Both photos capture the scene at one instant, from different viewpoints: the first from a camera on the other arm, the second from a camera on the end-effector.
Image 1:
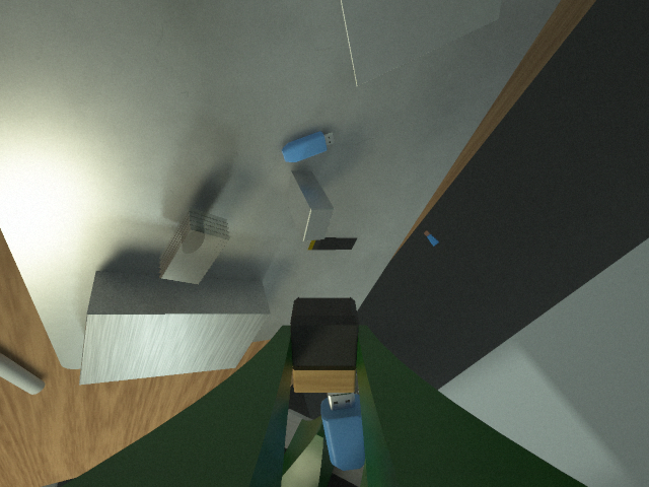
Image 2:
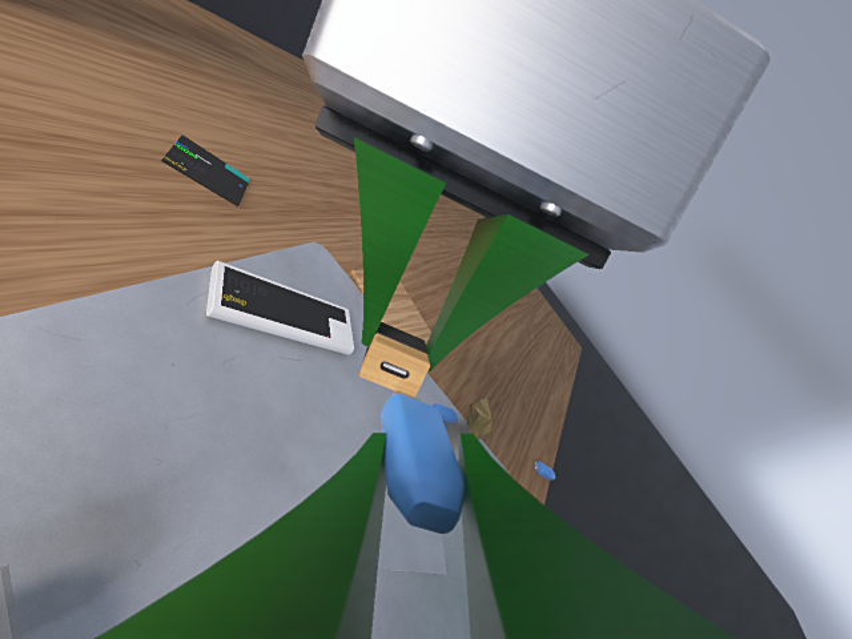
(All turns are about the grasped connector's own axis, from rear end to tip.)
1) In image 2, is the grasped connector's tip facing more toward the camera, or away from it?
away

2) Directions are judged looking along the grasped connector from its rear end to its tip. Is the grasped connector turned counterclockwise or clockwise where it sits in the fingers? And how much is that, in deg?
27° clockwise

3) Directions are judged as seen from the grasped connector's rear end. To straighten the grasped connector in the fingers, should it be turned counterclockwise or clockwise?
counterclockwise
